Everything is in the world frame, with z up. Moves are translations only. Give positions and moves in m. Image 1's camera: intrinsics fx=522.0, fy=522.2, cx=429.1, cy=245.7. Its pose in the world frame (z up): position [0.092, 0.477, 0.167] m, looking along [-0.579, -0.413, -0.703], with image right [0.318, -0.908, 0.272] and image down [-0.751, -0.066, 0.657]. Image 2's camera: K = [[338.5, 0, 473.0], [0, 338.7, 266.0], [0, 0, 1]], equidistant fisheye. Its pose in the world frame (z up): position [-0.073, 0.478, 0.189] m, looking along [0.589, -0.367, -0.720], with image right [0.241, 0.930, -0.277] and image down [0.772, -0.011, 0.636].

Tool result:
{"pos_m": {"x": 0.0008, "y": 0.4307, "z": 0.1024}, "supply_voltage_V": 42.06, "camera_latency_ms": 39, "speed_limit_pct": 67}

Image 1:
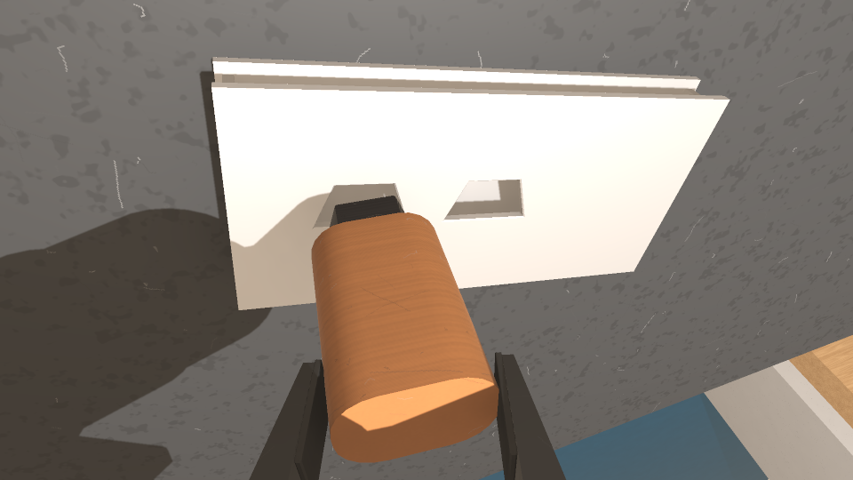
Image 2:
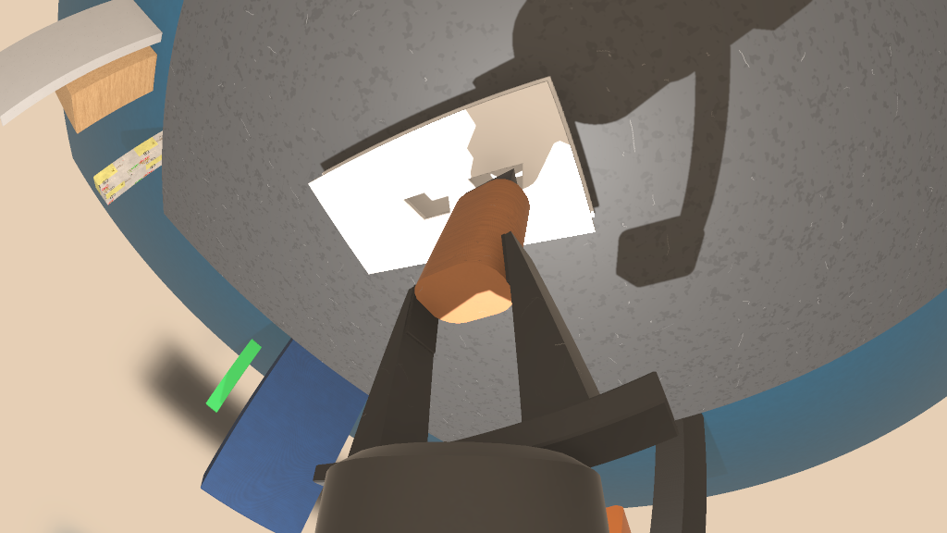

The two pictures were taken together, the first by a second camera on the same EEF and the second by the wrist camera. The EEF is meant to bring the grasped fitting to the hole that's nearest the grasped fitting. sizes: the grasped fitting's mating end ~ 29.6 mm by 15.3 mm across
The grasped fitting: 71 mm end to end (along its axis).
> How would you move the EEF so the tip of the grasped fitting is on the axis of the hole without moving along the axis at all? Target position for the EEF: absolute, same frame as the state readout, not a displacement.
{"x": 0.0005, "y": 0.4307, "z": 0.1024}
